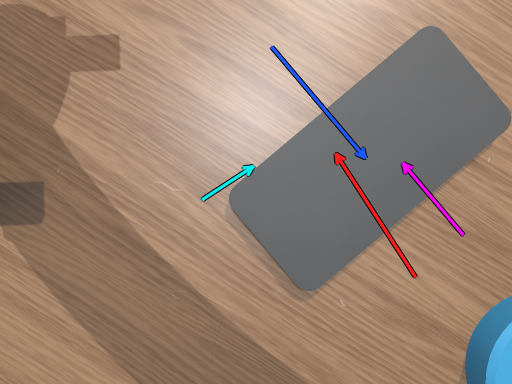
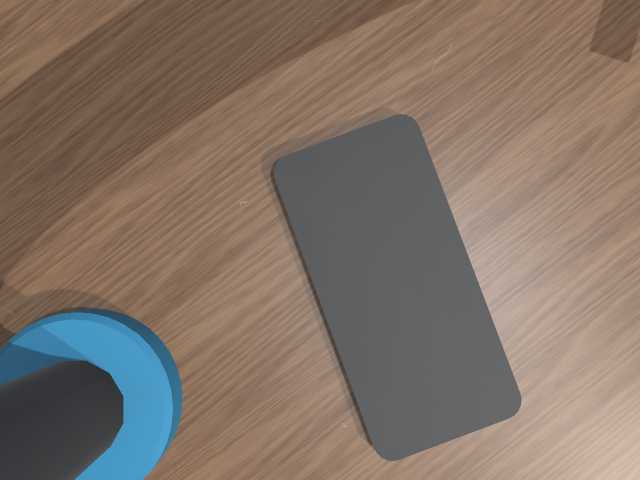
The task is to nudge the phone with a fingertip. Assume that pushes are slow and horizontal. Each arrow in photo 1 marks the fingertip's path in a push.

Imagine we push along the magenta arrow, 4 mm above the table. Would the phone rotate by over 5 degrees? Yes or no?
Yes
